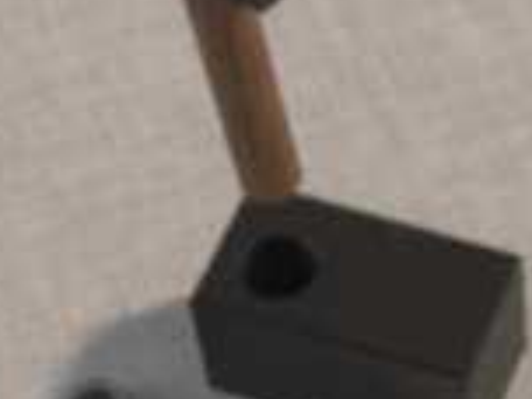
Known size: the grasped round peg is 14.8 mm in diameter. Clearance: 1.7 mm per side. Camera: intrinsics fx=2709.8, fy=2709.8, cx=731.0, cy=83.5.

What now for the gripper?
Swing the grasped round peg's top 4° right and 6° closer to the camera, pivoting on its lower end. Shift the grasped round peg 2.2 mm left and 3.8 mm closer to the camera. Then slide it straight in.
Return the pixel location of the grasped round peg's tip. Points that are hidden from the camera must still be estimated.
(272, 182)
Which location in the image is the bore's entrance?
(277, 266)
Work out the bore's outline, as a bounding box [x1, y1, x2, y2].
[239, 234, 316, 298]
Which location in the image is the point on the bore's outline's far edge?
(272, 235)
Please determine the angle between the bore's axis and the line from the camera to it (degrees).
34
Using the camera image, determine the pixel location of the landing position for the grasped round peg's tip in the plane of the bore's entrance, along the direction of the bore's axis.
(284, 251)
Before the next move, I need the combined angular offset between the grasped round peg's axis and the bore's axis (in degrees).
7
